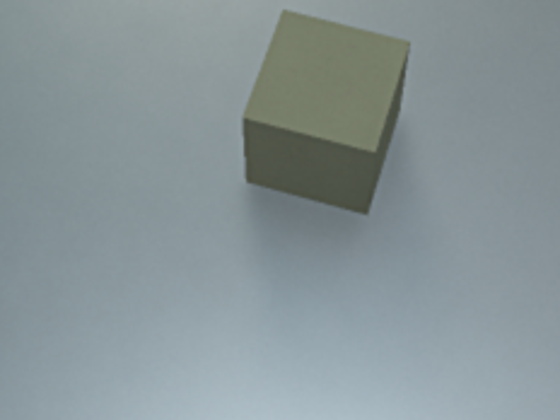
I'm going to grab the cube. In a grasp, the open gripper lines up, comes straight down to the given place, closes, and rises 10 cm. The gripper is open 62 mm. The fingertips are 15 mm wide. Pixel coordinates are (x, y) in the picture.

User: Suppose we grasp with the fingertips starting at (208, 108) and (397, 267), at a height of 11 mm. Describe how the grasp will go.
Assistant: It slips out as the fingers close.
